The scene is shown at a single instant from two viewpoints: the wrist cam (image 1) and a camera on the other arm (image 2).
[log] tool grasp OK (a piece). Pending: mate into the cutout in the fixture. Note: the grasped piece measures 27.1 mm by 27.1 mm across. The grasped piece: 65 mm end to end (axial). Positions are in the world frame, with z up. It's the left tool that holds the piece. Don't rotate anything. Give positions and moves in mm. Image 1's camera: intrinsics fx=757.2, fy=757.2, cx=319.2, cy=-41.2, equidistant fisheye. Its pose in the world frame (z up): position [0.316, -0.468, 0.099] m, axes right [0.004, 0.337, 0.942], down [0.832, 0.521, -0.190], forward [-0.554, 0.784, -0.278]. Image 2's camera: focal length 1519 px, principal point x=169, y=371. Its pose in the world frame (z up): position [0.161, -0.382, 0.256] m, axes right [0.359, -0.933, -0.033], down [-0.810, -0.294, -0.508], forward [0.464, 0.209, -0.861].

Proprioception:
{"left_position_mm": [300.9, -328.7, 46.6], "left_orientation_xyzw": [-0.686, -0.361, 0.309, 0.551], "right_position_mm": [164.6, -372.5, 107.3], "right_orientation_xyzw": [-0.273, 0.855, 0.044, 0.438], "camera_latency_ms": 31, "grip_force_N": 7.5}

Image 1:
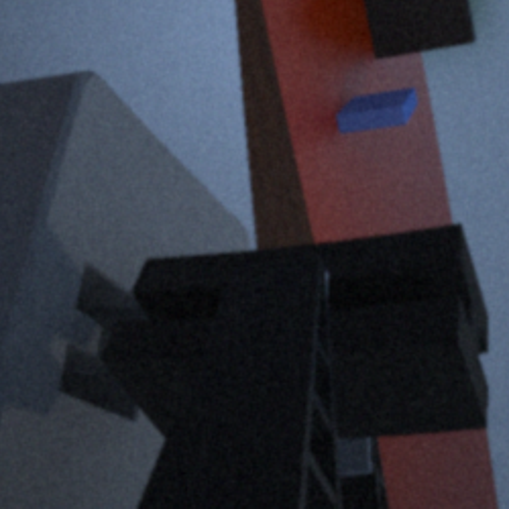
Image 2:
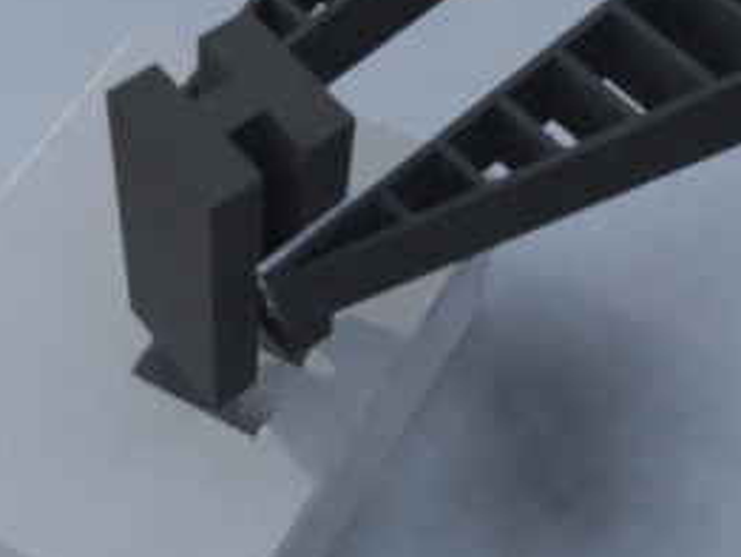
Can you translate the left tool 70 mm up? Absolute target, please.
[300.9, -328.7, 116.6]

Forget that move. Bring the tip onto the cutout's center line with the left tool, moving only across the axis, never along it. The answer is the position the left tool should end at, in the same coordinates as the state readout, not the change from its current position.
[300.9, -328.6, 46.6]

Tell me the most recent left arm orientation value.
[-0.686, -0.361, 0.309, 0.551]
